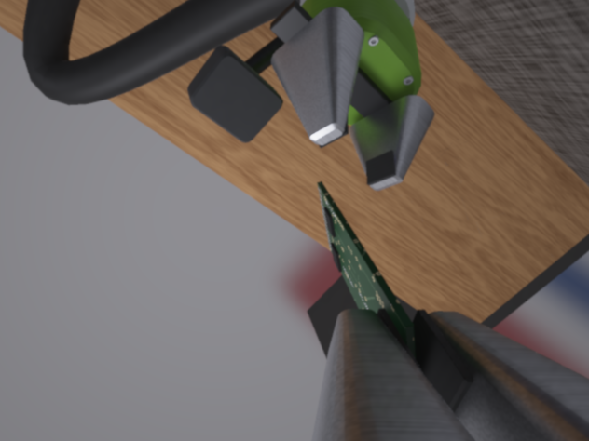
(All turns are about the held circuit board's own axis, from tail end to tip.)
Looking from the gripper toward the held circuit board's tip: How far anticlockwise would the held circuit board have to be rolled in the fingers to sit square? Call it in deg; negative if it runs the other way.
-19
